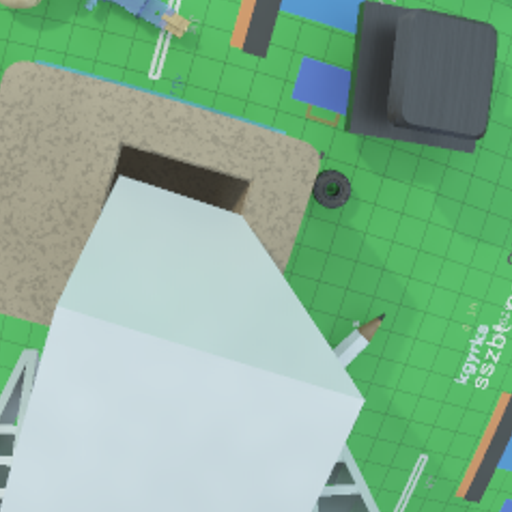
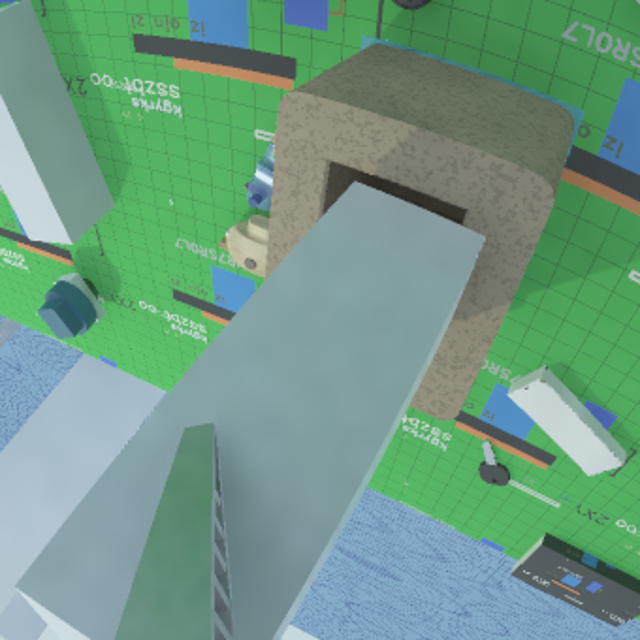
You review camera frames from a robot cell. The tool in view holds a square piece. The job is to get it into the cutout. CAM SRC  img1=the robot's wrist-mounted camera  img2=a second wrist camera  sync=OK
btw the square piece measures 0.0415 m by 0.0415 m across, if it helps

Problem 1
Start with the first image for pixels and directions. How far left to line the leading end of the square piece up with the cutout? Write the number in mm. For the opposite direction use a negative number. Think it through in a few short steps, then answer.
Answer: Tip at x=161, y=254, cutout at x=168, y=226
Gap along the axis ≈ 4.6 mm
Pushed straight in, it lands at x=160, y=251
Its miss has a component of 7.6 px left
Scale that way ≈ 3.01 px/mm
Offset = 7.6 / 3.01 = 2.5 mm
So: -2.5

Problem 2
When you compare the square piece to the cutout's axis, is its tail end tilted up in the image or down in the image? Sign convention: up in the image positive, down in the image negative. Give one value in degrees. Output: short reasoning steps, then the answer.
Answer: Tip at x=161, y=254
50 mm back along its center line: x=161, y=298
If it were straight, that would be at x=167, y=300
The difference has a component of 2.1 px up in the image
At about 3.7 px/mm, that's 2.1 / 3.7 = 0.6 mm
Its tail end leans asin(0.6 / 50) = 1° that way, so its tip points down in the image
So: 1

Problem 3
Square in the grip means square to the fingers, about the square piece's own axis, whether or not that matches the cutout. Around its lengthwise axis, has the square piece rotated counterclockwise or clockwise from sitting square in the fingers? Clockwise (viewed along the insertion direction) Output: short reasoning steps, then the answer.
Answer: Across its tip, its midline runs from x=100, y=235 to x=220, y=274
Square in the fingers, that would run from x=97, y=255 to x=224, y=254
So it's rolled about 19° clockwise
So: Clockwise

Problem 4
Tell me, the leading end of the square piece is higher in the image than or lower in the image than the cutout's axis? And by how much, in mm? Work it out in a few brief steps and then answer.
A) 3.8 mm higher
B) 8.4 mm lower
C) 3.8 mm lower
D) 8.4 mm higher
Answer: Tip at x=161, y=254, cutout at x=168, y=226
Gap along the axis ≈ 4.6 mm
Pushed straight in, it lands at x=160, y=251
Its miss has a component of 24.7 px down in the image
Scale that way ≈ 2.94 px/mm
Offset = 24.7 / 2.94 = 8.4 mm
So: B

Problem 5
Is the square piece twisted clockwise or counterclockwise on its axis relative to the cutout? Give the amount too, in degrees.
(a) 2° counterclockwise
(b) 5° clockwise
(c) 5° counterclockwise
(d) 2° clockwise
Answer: d

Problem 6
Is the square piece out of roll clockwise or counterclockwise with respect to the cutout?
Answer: Clockwise
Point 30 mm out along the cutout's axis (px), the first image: x=172, y=247
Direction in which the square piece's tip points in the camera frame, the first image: [-0.02, -0.29, 0.96]
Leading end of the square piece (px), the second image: x=403, y=260
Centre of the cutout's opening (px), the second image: x=382, y=243
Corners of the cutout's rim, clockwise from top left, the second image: x=328, y=161, x=465, y=212, x=429, y=319, x=313, y=270
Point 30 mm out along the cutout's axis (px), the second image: x=346, y=292
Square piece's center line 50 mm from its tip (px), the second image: x=337, y=361
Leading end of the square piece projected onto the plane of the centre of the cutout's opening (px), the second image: x=408, y=253

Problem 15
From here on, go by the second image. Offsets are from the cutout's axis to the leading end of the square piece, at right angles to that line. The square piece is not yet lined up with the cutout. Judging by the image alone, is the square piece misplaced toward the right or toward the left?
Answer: Toward the right

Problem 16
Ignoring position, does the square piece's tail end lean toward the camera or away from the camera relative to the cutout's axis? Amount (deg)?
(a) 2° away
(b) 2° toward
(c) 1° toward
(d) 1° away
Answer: a

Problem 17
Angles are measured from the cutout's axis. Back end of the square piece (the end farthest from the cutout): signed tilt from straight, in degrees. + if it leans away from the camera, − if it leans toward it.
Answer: 2°
